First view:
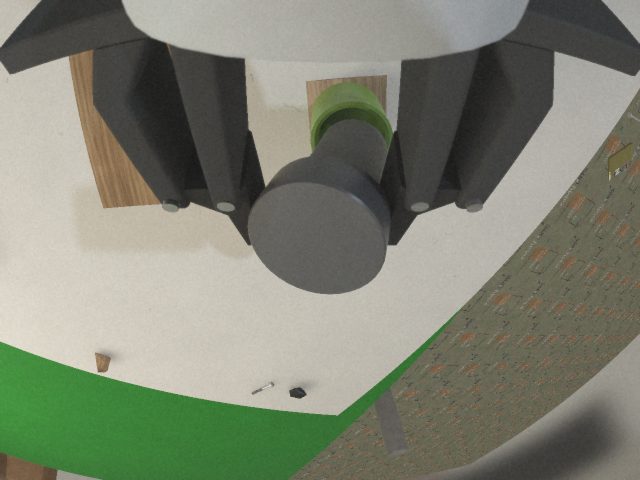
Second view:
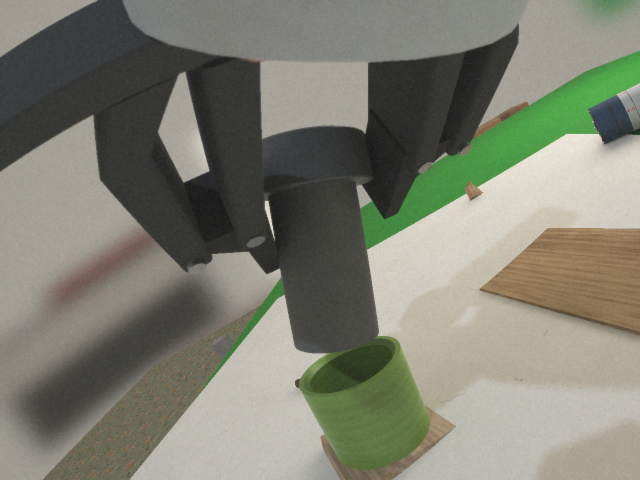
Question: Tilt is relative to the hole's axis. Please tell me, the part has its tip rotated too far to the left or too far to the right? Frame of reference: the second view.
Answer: Too far to the left.
